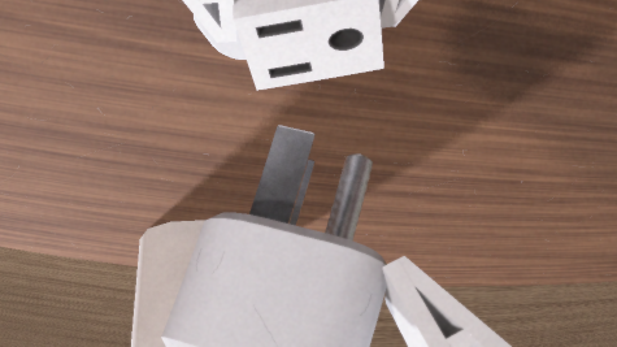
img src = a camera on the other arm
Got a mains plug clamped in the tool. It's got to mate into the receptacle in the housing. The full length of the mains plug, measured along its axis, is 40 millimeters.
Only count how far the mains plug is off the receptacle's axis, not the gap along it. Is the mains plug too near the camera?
No
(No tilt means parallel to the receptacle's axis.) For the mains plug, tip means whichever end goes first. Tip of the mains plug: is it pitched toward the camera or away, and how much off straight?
Toward, 6.4°
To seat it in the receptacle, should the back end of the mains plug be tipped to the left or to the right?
right
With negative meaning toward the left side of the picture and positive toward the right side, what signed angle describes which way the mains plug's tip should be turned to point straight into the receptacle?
-20.9°
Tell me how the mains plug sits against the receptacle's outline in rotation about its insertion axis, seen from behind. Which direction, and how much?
Clockwise, 6.8 degrees
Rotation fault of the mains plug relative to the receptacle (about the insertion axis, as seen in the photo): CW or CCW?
CW
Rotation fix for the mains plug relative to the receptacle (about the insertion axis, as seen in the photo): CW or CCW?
CCW
